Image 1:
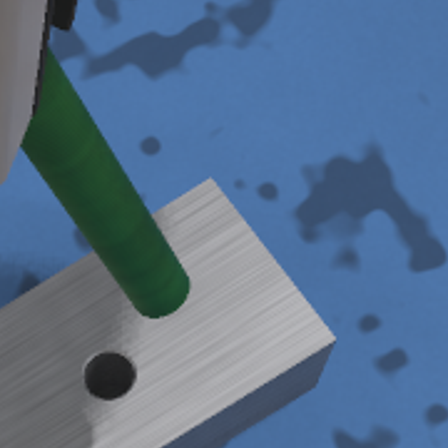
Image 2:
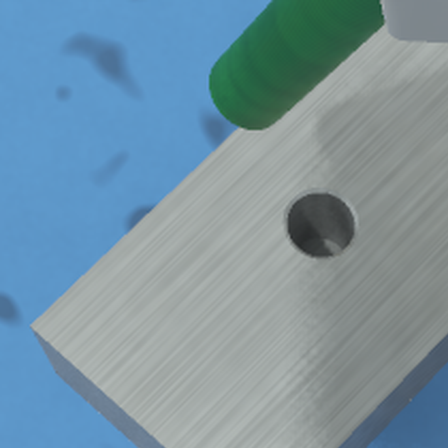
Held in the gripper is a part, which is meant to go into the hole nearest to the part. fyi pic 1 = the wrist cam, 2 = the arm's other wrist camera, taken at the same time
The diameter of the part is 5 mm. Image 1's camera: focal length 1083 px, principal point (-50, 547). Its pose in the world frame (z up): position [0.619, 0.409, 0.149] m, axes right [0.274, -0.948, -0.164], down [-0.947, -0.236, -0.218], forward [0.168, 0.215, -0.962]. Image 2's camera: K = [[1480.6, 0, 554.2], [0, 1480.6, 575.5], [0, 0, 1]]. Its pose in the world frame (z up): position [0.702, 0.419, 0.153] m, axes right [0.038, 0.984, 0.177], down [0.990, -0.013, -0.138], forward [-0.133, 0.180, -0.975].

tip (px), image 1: (161, 291)
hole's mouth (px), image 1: (108, 374)
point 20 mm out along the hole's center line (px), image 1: (103, 287)
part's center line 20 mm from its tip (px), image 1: (61, 140)
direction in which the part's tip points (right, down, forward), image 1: [0.50, 0.33, 0.80]
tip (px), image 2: (247, 91)
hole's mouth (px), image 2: (321, 223)
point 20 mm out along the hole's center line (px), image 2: (328, 107)
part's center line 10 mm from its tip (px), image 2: (312, 26)
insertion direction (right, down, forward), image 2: [-0.18, 0.14, 0.97]
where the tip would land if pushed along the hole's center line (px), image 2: (254, 220)
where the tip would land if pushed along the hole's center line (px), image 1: (156, 385)

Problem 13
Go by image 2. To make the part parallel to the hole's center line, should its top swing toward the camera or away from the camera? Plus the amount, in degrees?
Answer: away, 2°

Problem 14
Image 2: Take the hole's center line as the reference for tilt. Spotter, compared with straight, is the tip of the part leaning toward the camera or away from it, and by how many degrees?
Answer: Away from the camera, 2°

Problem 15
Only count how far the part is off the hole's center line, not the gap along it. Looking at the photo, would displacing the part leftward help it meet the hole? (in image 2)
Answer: No

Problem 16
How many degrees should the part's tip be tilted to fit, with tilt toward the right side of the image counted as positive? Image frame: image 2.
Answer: 22°

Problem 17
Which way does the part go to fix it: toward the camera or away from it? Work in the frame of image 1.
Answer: Away from the camera, 1.3 mm.

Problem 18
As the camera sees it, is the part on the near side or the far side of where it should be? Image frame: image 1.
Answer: the near side
